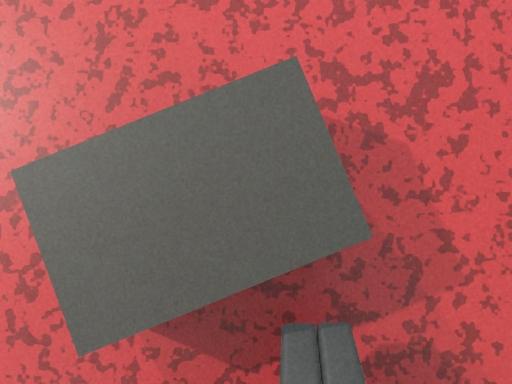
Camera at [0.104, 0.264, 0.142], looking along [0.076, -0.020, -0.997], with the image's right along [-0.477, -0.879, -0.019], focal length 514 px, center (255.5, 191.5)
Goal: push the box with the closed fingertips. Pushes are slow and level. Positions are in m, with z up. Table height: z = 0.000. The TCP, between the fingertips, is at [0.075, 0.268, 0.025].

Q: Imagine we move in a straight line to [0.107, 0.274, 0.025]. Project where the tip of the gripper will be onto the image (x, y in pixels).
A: [222, 239]

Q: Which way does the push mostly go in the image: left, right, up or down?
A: up

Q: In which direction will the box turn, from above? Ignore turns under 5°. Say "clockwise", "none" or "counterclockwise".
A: none

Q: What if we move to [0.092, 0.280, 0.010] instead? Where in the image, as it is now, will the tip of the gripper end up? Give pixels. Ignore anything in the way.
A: [235, 301]

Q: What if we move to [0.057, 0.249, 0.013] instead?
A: [414, 373]
